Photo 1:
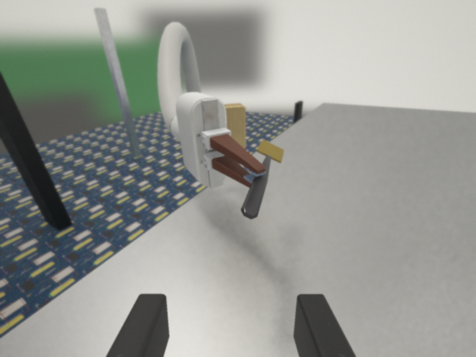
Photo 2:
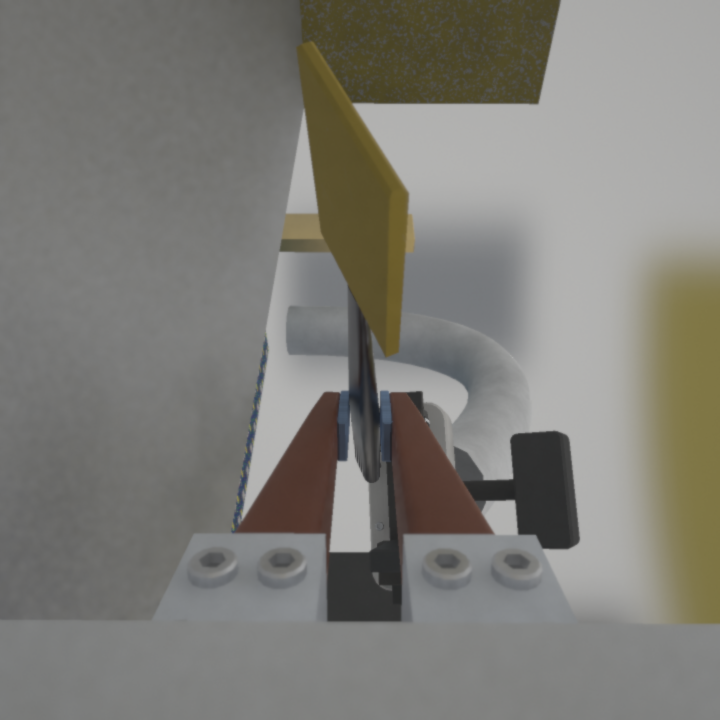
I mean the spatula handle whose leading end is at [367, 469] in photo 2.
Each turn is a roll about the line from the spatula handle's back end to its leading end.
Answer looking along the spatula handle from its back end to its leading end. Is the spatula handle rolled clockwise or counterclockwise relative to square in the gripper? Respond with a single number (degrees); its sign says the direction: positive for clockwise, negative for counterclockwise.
-24
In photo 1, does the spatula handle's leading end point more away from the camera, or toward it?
Toward
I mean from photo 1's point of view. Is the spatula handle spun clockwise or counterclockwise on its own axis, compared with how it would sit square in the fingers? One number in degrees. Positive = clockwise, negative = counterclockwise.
24
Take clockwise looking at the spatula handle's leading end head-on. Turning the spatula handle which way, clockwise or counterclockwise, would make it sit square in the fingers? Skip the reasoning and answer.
Counterclockwise
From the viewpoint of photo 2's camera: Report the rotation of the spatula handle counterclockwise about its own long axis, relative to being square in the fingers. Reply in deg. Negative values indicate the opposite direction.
24
